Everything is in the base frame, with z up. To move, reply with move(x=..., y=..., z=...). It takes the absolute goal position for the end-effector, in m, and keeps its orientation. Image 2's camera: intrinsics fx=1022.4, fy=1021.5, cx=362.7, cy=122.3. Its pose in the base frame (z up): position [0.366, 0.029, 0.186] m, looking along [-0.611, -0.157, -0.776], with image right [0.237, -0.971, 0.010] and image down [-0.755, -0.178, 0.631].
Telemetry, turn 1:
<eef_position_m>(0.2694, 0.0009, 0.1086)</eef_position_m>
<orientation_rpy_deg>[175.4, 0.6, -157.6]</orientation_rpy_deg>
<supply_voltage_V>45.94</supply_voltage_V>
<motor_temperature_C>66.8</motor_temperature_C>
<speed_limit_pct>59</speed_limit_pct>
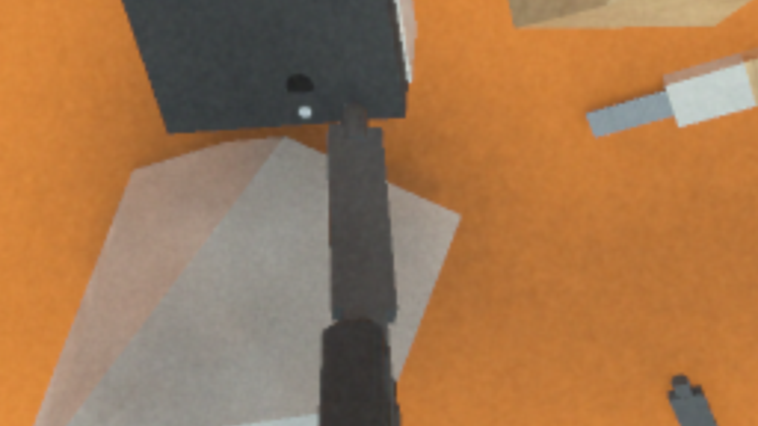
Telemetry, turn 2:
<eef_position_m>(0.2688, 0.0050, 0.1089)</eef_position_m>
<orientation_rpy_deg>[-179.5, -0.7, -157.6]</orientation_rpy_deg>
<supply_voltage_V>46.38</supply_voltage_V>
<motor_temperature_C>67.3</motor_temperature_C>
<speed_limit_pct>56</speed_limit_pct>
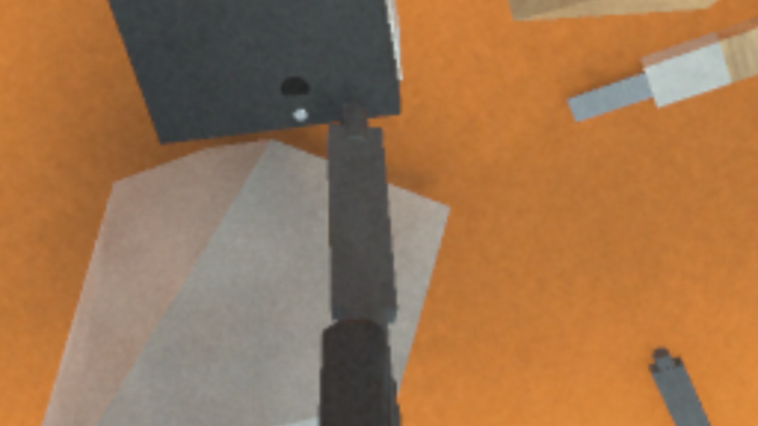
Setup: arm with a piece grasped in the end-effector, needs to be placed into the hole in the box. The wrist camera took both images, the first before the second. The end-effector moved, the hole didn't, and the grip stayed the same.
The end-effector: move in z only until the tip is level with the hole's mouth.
move(x=0.2688, y=0.0050, z=0.1017)

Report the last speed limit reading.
56%
